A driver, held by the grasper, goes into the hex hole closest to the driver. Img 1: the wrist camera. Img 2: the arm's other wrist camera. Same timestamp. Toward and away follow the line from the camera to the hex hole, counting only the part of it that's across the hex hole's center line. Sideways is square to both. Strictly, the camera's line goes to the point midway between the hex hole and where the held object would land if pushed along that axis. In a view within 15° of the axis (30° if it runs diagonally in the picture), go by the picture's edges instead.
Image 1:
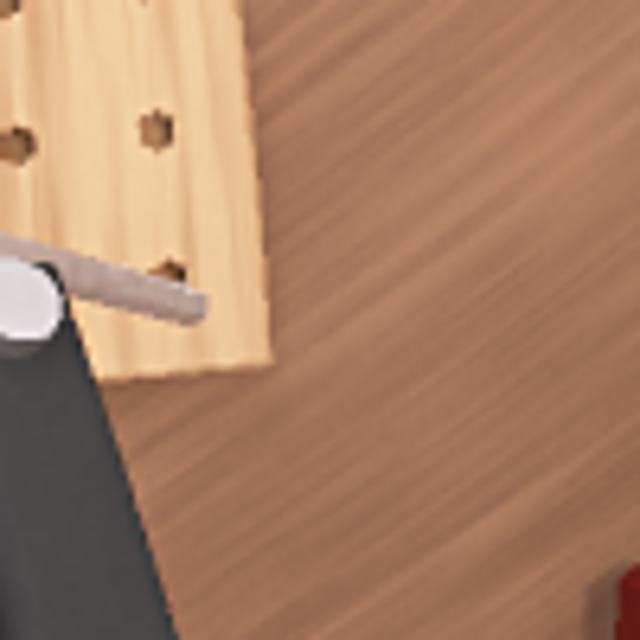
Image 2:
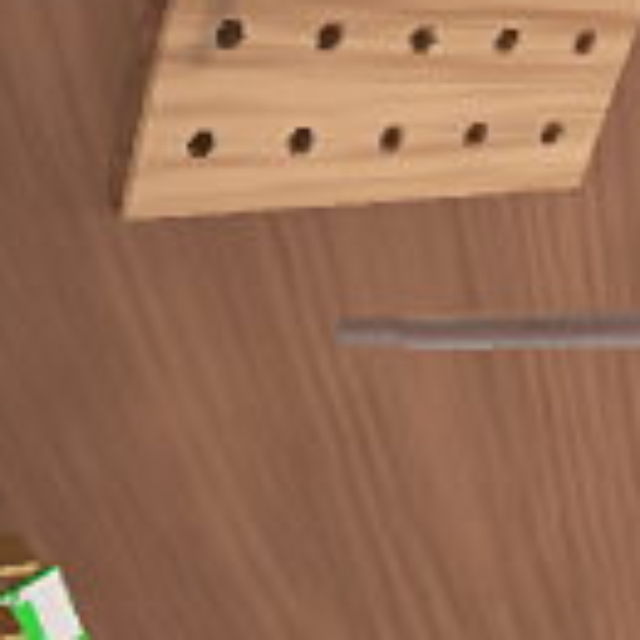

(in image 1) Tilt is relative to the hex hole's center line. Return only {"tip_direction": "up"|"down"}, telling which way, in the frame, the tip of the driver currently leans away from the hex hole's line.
{"tip_direction": "down"}

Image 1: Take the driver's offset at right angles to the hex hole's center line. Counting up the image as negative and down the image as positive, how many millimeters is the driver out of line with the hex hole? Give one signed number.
+2.6 mm

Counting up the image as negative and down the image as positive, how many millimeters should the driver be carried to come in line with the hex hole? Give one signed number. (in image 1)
-2.6 mm

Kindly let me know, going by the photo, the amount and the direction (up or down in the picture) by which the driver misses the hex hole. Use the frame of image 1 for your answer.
Down, 2.6 mm

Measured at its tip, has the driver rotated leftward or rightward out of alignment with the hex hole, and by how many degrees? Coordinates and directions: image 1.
Rightward, 33°

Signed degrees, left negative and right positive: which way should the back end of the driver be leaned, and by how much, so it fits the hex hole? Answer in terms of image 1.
+33°

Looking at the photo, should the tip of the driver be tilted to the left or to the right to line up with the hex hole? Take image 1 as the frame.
To the left.
